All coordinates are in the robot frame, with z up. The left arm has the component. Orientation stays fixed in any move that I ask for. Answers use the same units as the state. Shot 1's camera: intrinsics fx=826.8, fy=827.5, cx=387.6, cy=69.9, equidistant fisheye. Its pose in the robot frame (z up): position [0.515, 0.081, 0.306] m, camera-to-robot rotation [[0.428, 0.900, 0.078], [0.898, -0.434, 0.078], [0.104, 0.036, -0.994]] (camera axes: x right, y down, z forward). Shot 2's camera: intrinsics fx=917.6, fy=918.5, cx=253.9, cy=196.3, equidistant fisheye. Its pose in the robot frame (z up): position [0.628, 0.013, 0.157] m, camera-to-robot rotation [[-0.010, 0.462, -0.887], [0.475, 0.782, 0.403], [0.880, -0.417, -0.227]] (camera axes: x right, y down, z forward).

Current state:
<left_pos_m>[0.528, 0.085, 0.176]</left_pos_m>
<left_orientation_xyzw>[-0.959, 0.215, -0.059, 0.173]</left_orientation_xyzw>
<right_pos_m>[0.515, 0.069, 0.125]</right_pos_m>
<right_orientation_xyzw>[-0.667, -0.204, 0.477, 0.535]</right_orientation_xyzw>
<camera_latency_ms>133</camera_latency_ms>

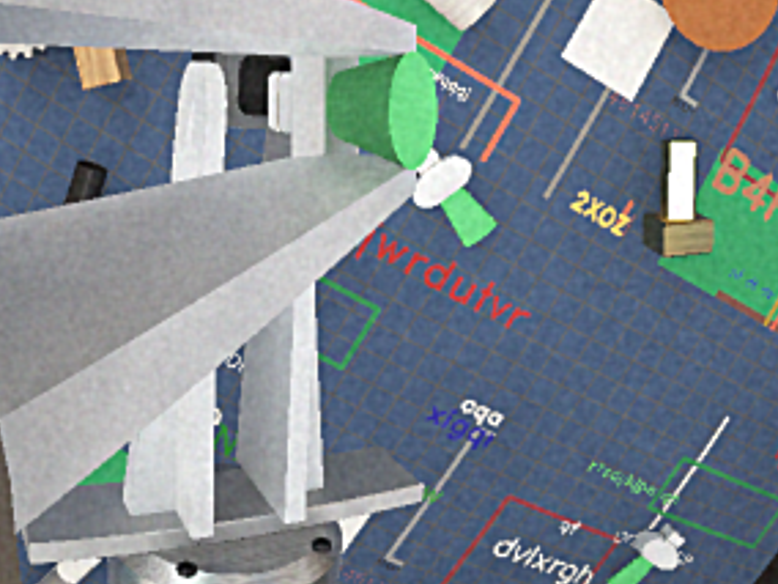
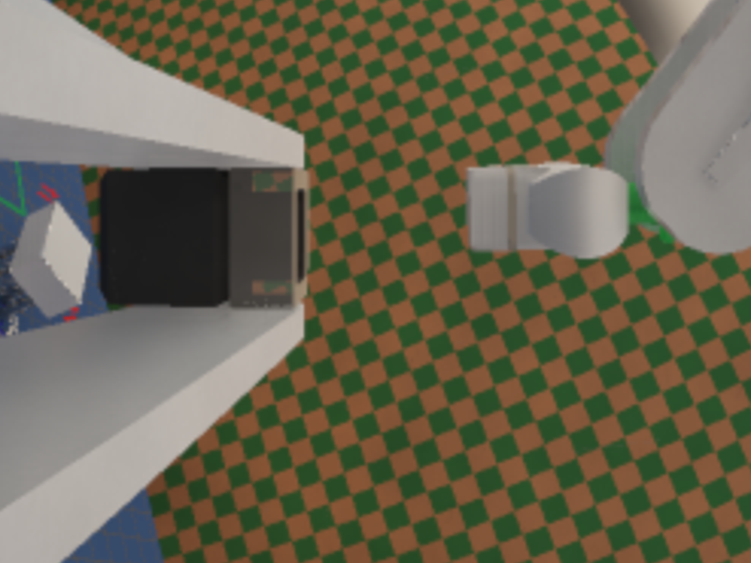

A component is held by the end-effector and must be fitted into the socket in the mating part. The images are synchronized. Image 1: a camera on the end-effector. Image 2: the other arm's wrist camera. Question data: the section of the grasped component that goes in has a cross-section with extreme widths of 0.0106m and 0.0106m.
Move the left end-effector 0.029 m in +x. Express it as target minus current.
[0.029, 0.000, 0.000]
